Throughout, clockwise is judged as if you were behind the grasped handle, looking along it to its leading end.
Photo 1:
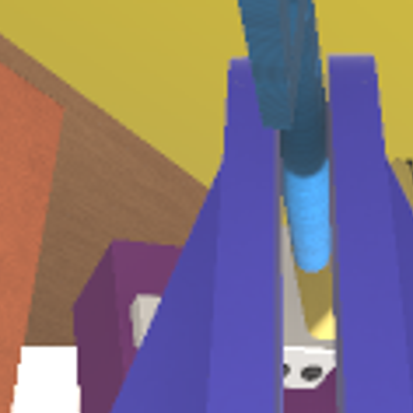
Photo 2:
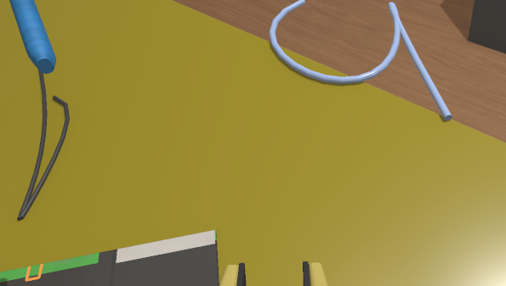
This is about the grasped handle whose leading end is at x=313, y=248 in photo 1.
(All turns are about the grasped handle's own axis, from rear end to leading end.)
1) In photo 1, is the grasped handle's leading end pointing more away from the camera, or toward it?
away
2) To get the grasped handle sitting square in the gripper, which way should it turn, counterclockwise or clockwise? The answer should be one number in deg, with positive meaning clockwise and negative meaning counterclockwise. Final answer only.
-8
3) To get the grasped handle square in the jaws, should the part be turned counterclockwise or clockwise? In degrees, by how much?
8° counterclockwise
